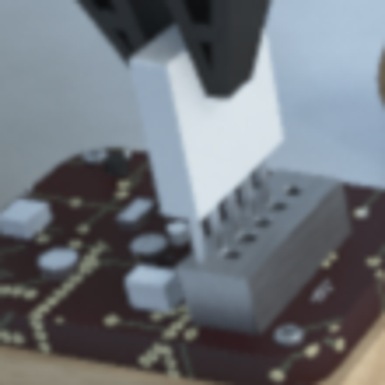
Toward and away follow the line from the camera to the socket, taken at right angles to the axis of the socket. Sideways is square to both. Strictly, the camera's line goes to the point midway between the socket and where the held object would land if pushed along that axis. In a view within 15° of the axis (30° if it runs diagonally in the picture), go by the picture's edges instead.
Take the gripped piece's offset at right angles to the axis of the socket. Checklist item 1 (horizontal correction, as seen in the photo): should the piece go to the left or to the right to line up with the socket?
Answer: Right
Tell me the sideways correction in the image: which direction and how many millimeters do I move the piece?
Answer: Right, 4.4 mm
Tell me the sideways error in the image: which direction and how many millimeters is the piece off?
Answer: Left, 4.4 mm
